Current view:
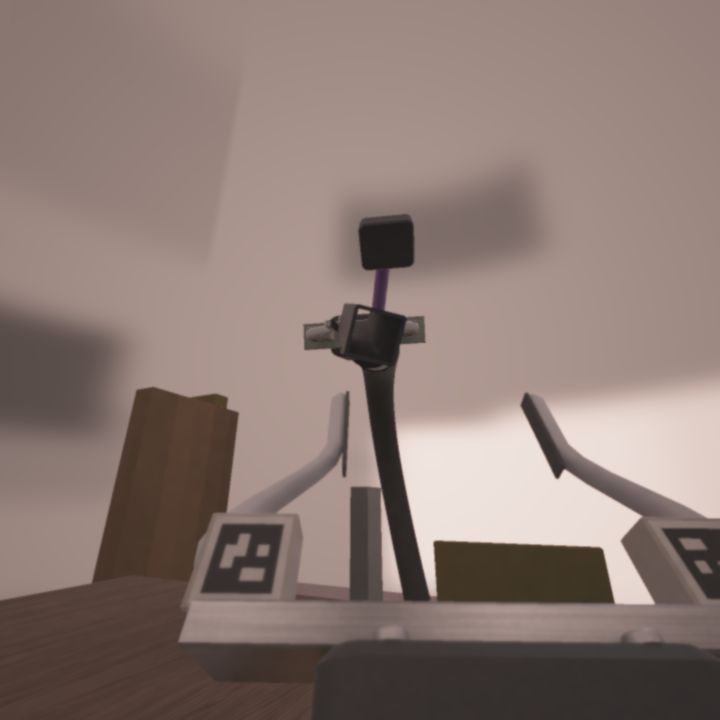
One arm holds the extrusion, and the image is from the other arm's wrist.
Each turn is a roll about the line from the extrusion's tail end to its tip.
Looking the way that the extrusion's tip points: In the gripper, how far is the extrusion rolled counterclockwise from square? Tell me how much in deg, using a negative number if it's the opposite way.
18.1

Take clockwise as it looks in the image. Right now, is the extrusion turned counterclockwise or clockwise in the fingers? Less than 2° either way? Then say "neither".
Clockwise

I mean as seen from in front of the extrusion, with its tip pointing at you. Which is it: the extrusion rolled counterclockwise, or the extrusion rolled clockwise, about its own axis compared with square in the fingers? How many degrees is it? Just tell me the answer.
18.1° clockwise

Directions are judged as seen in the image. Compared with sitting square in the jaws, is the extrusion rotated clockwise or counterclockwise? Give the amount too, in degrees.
18.1° clockwise
